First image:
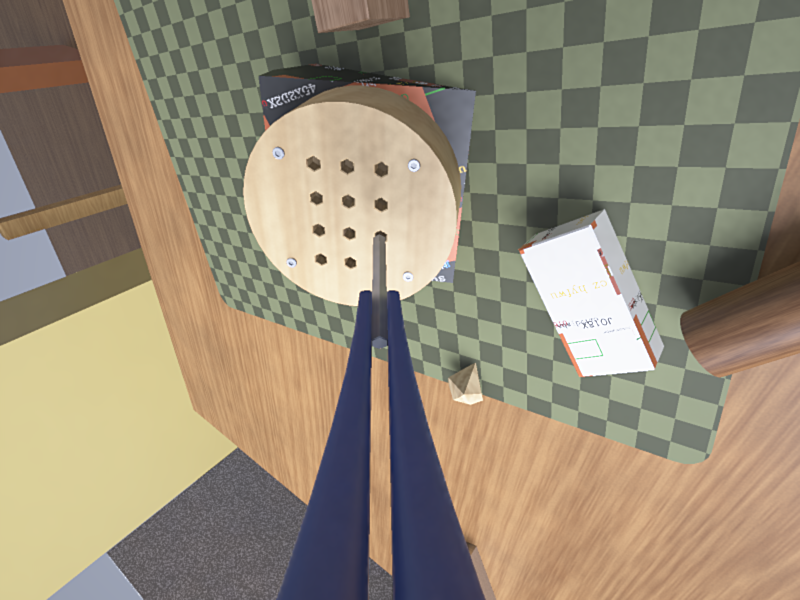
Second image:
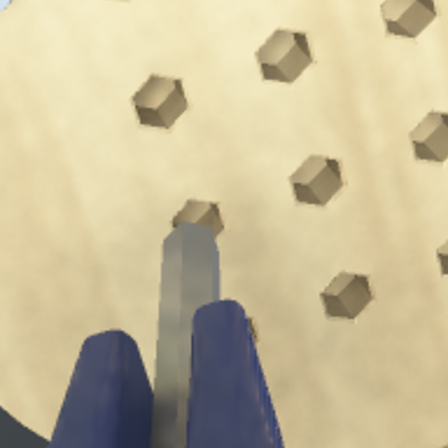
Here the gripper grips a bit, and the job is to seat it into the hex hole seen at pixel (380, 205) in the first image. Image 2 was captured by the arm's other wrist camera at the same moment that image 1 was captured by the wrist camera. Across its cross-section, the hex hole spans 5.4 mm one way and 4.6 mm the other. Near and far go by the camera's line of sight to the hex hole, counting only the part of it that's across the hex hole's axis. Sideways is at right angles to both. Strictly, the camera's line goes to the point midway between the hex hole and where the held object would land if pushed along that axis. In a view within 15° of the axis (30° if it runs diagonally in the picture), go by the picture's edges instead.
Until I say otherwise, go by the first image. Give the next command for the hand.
Swing the bit's tail end 13.4° left, pivoting on its leading end. Move the bit 4.7 mm left and 4.5 mm towards the camera. Then guide it straight in.
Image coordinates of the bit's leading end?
(379, 240)
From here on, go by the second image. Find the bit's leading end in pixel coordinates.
(191, 245)
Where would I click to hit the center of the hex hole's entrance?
(198, 226)
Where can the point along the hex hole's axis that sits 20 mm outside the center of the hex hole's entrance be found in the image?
(251, 317)
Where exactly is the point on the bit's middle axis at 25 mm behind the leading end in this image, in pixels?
(188, 371)
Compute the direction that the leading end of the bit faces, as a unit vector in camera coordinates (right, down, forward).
[0.08, -0.44, 0.90]
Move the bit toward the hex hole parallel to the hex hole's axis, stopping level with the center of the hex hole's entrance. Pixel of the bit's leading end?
(154, 180)
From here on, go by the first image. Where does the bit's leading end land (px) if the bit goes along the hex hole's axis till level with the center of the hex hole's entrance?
(387, 220)
